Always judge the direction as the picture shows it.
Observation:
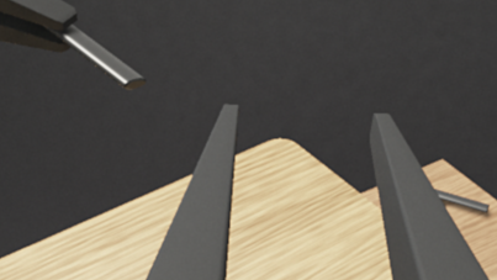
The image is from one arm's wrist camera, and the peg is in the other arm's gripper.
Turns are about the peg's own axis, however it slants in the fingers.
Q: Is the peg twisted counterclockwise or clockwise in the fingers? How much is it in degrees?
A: 20° clockwise

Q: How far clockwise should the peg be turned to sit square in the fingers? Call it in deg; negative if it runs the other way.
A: -20
